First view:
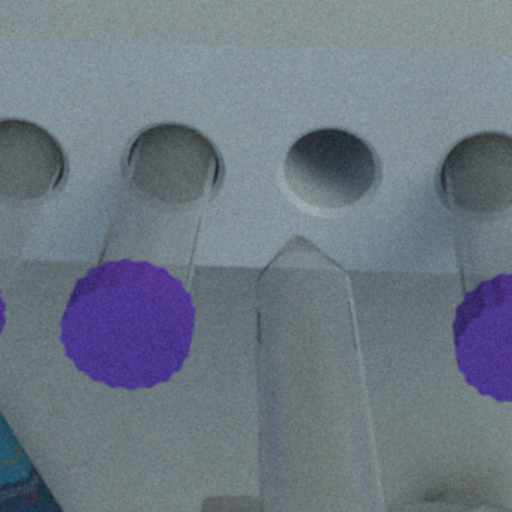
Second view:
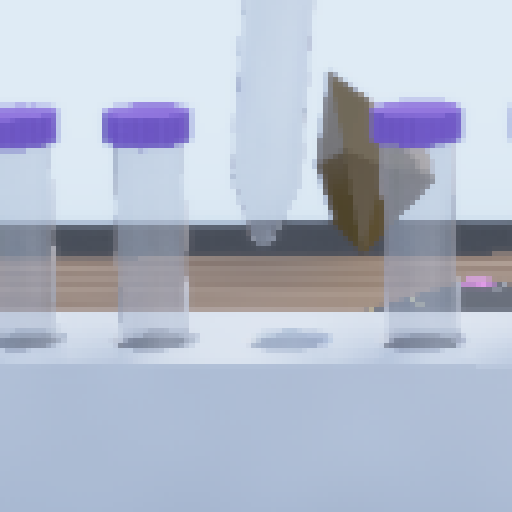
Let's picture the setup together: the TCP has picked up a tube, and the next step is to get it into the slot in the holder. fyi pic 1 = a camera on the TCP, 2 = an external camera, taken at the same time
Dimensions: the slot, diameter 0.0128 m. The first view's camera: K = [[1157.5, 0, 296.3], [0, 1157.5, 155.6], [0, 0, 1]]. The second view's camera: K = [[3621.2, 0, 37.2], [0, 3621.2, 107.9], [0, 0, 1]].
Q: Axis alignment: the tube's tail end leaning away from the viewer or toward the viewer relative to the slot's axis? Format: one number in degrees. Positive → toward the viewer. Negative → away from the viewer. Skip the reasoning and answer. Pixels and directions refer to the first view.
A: 1
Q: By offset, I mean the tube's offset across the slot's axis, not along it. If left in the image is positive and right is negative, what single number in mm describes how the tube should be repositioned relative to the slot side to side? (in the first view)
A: -4 mm
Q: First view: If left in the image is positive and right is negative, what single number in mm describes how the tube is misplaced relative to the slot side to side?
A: +4 mm
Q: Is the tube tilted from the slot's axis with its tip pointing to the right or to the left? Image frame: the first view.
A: left
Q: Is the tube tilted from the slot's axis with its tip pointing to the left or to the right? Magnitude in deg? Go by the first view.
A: left, 5°
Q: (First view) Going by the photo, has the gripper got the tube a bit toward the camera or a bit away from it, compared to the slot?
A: A bit away from the camera, 1 mm.
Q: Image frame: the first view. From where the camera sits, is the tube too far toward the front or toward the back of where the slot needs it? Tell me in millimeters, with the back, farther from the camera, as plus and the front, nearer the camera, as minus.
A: +1 mm
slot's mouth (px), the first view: (329, 172)
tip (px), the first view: (298, 244)
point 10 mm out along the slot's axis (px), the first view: (327, 211)
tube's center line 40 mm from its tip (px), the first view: (318, 472)
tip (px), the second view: (261, 243)
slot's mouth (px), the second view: (287, 339)
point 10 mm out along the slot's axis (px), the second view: (285, 279)
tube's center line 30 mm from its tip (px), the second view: (274, 59)
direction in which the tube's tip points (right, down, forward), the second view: [-0.05, 0.98, 0.18]
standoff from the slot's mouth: 16 mm
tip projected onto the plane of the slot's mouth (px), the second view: (264, 341)
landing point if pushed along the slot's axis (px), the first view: (303, 179)
